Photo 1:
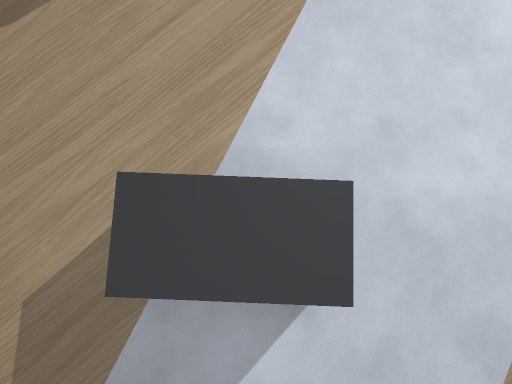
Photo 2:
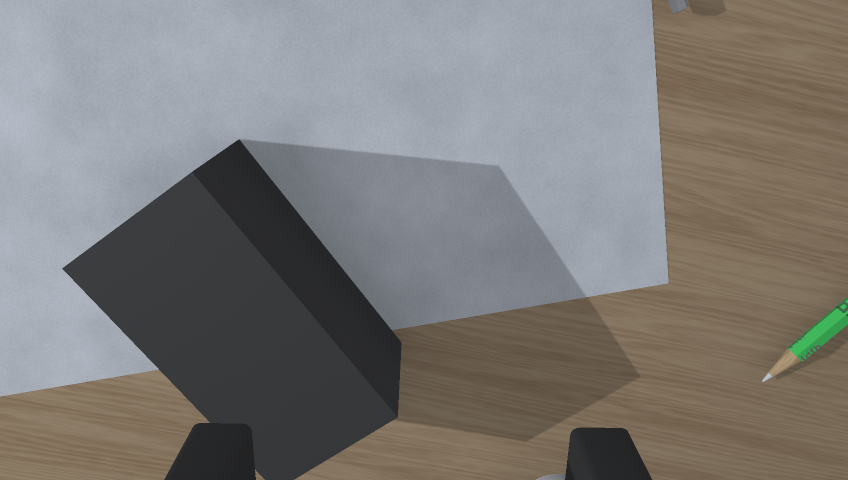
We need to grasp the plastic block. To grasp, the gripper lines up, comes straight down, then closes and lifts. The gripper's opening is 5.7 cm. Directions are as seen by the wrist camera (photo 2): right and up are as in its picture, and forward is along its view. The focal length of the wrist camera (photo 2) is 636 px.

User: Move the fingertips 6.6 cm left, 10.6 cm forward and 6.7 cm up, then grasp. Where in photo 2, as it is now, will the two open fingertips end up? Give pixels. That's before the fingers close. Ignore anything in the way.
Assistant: [146, 168] and [309, 171]

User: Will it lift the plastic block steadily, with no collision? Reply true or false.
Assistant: false
